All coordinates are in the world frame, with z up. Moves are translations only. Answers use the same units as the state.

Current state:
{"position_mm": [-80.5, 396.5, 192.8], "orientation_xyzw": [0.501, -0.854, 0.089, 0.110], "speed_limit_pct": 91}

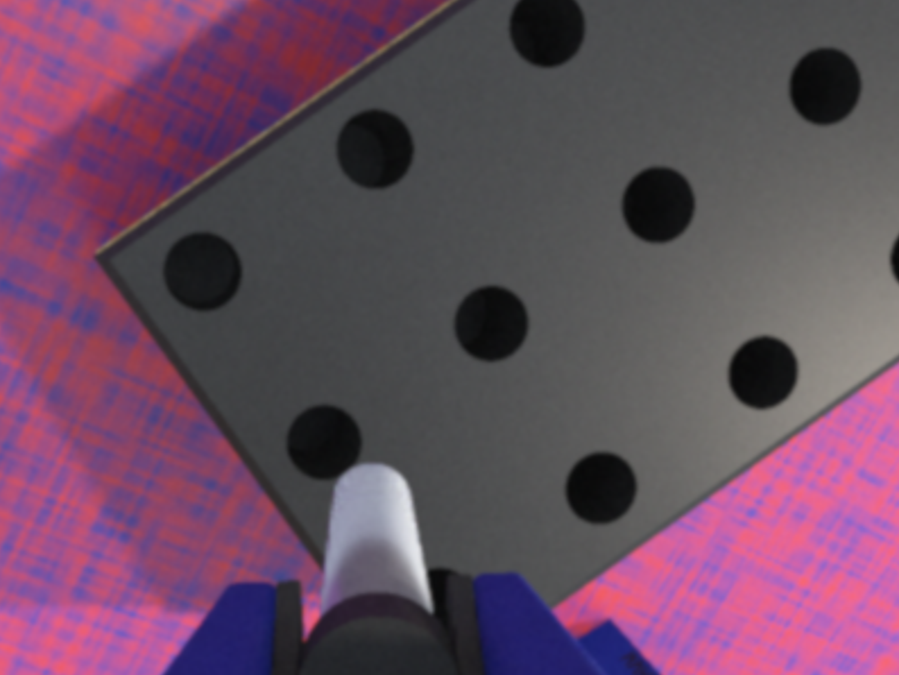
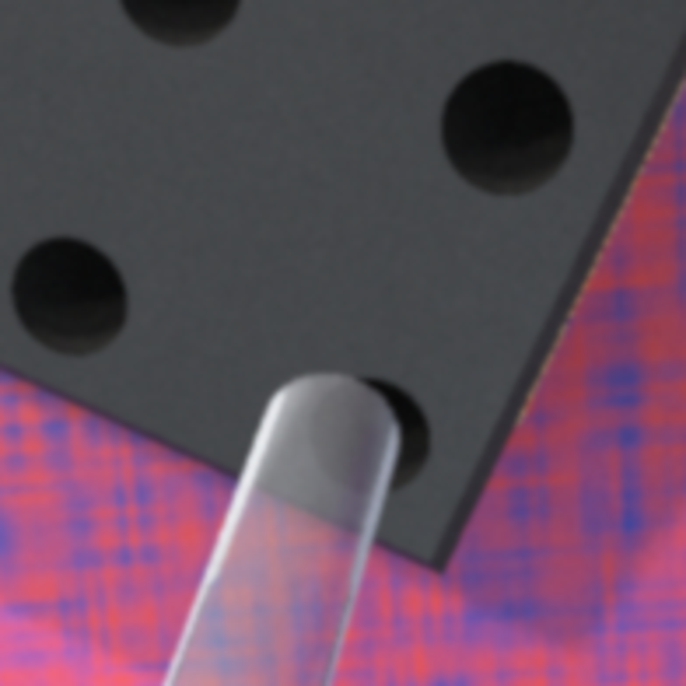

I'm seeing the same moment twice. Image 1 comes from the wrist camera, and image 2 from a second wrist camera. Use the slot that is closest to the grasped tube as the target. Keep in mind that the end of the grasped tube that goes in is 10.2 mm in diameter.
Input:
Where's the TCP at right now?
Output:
[-80.5, 396.5, 192.8]
